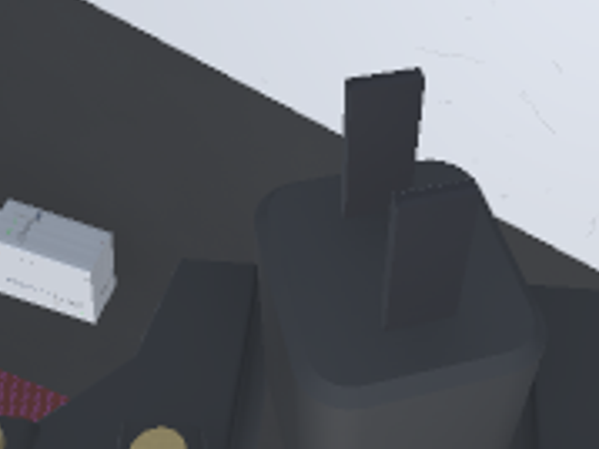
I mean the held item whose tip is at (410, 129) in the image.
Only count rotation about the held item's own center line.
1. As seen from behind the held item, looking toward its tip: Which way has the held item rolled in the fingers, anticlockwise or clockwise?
Clockwise
